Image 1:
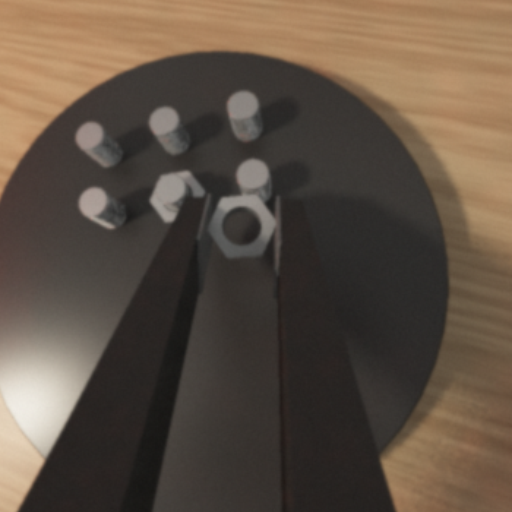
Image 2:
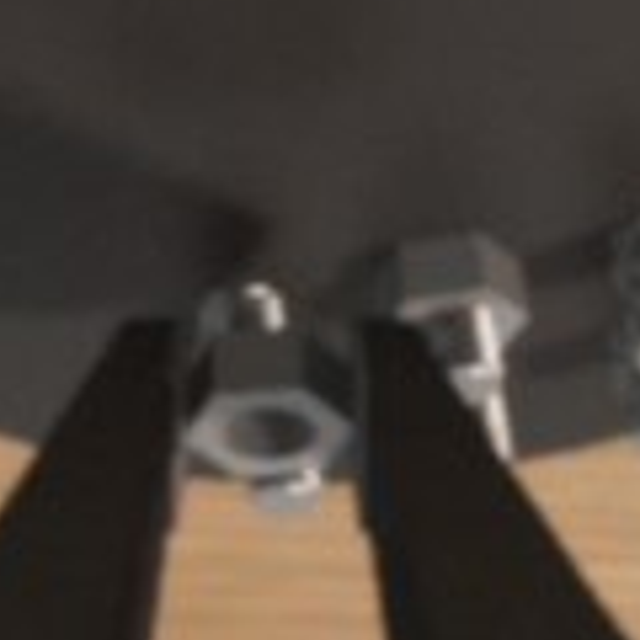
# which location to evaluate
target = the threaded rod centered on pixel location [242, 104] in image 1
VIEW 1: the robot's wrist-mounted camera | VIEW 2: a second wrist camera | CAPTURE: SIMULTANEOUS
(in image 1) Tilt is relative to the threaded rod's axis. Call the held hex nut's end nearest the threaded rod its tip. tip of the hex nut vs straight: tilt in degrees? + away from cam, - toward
+6.1°

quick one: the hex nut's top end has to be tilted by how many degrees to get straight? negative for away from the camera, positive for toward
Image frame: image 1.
-6.1°

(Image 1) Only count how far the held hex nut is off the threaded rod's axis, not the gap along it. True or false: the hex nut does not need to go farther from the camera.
False

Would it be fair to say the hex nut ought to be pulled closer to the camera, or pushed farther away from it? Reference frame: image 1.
pushed
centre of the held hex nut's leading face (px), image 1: [242, 229]
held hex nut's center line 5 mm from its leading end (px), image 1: [242, 226]
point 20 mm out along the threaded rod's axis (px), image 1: [231, 56]
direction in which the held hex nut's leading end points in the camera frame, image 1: [0.12, 0.13, 0.99]
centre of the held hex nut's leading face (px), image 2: [268, 369]
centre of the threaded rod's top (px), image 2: [284, 501]
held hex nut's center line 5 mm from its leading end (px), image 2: [268, 416]
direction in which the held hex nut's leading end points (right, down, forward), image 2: [0.00, -0.83, 0.55]
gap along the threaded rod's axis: 0.002 m
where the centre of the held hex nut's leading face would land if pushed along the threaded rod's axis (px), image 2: [266, 345]
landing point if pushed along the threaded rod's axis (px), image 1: [243, 232]

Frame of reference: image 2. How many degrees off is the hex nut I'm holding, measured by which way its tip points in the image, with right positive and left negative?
4.4°

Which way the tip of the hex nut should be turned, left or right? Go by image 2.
It should be turned to the left.
